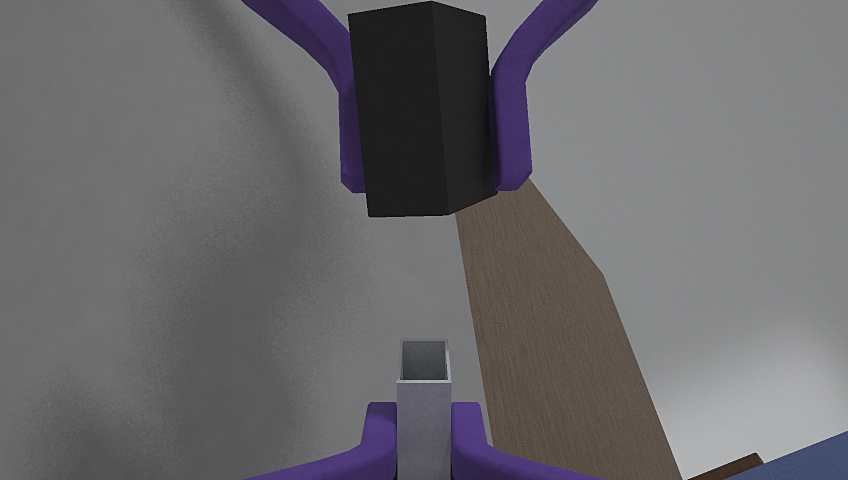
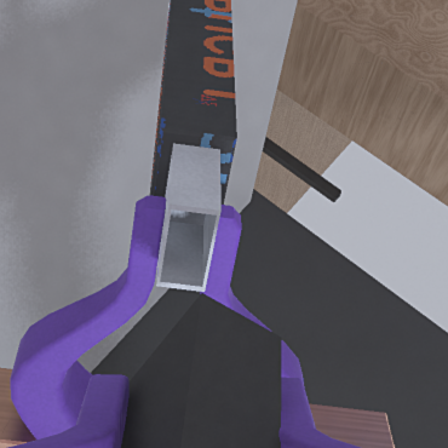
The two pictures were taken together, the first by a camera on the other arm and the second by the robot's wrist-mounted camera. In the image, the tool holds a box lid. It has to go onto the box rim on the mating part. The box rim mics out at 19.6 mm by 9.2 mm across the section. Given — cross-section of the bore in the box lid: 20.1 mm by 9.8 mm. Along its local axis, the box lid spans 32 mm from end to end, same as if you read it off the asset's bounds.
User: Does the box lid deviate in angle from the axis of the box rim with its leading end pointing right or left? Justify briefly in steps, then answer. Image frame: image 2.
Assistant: Leading end at (198, 364)
10 mm back along its center line: (192, 411)
If it were straight, that would be at (197, 416)
The difference has a component of 5.3 px left
At about 6.89 px/mm, that's 5.3 / 6.89 = 0.8 mm
Its rear end leans asin(0.8 / 10) = 5° that way, so its leading end points right
Answer: right
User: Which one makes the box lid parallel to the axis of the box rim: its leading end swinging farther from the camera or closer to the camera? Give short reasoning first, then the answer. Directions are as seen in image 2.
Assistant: Leading end at (198, 364)
10 mm back along its center line: (192, 411)
If it were straight, that would be at (197, 416)
The difference has a component of 4.1 px closer to the camera
At about 4.58 px/mm, that's 4.1 / 4.58 = 0.9 mm
Its rear end leans asin(0.9 / 10) = 5° that way, so its leading end points farther from the camera
Answer: closer
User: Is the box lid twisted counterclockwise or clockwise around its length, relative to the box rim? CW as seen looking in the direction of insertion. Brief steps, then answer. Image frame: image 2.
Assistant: Across its leading end, its midline runs from (160, 342) to (236, 385)
Matched to the box rim, that would run from (154, 356) to (243, 372)
So it's rolled about 23° clockwise
Answer: clockwise
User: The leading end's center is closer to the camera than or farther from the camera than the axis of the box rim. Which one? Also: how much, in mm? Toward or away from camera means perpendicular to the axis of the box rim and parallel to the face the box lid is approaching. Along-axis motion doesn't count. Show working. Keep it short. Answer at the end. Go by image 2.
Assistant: Image 2: leading end at (198, 364), box rim at (187, 249)
Image 1: leading end at (437, 205), box rim at (424, 359)
Let g be the gap along the axis, d the offset away from image 2's camera, and s the offset to the right in image 2
s ≈ 2.4 mm
In image 2 it looks 17.6 mm out along the axis: 0.64 g + 0.77 d - 0.01 s = 17.6
In image 1 it looks 26.2 mm out along the axis: 0.91 g - 0.4 d + 0.05 s = 26.2
Solving: g = 28.4 mm, d = -0.7 mm
Answer: 0.7 mm closer
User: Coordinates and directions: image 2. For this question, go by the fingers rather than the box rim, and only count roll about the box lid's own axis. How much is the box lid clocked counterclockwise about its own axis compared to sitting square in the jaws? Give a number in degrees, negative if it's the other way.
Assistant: -32
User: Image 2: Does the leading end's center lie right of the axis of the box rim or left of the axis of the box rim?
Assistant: right
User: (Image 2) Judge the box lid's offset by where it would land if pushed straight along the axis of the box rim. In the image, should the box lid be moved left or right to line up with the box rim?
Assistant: Left
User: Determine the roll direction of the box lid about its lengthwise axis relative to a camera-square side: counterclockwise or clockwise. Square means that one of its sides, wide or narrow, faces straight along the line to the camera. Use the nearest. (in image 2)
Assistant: clockwise
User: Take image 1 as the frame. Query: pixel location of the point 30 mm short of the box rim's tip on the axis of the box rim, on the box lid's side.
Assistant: (424, 196)
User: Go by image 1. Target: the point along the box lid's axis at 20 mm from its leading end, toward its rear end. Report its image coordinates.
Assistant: (427, 87)
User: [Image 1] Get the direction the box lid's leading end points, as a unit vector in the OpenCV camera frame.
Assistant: [0.09, 0.98, 0.17]
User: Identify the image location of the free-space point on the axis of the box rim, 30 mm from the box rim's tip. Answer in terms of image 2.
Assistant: (182, 375)
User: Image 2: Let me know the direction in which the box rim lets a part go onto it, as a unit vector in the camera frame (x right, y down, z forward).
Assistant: [0.04, -0.56, 0.83]
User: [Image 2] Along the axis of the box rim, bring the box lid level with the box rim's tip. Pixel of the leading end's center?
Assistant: (200, 247)
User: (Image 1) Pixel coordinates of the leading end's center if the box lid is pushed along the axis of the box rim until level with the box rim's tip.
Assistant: (436, 357)
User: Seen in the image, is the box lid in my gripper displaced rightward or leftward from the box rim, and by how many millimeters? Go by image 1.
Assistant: Rightward, 2.3 mm
